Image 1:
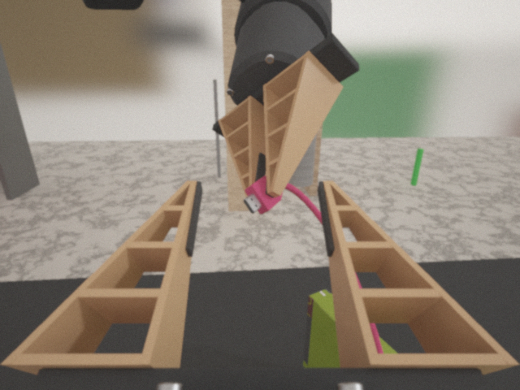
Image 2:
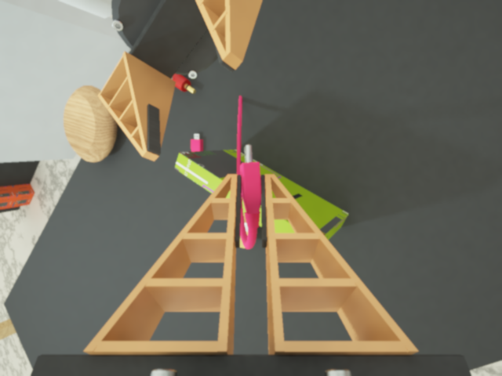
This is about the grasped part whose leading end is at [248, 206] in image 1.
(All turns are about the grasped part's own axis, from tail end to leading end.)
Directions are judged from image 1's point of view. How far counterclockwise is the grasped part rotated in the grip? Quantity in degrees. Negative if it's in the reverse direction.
+6
